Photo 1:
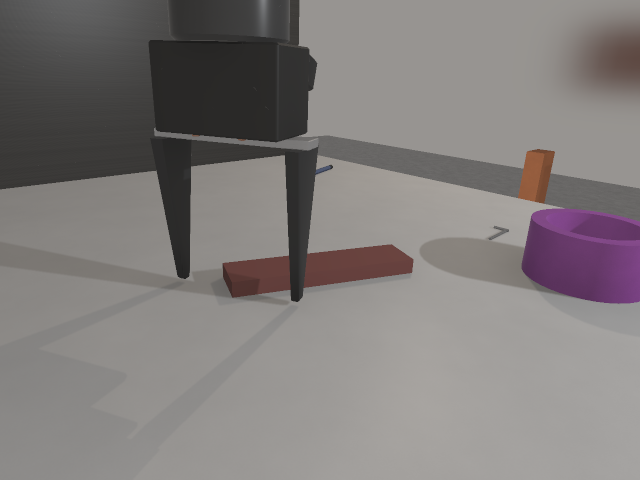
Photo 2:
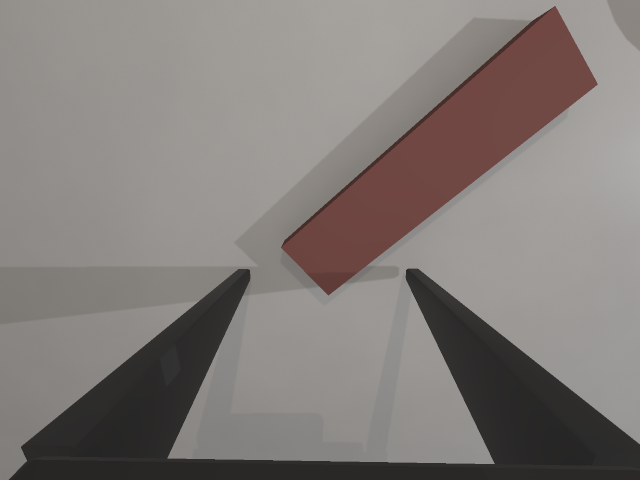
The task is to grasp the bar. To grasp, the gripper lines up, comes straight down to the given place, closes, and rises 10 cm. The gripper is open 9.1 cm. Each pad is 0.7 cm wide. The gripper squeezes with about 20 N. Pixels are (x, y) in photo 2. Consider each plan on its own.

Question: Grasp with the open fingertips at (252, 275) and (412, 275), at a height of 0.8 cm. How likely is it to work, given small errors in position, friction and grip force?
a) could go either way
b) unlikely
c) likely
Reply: b

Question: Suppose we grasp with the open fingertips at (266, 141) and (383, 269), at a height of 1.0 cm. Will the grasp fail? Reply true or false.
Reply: false

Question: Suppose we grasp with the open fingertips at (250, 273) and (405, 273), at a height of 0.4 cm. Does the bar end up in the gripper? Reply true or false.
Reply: false

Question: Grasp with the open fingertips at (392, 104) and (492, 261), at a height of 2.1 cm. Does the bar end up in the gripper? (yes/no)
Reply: no

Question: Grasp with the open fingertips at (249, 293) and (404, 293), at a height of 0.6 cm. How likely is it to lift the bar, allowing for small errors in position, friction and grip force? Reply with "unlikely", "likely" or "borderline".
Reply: unlikely

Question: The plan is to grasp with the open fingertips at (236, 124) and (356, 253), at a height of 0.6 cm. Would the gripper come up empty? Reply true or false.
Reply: true

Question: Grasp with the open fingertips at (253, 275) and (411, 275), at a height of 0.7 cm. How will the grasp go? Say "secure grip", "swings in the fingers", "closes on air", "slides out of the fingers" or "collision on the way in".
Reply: slides out of the fingers

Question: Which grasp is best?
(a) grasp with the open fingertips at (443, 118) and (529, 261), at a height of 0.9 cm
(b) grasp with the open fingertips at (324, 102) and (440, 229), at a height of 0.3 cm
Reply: (b)
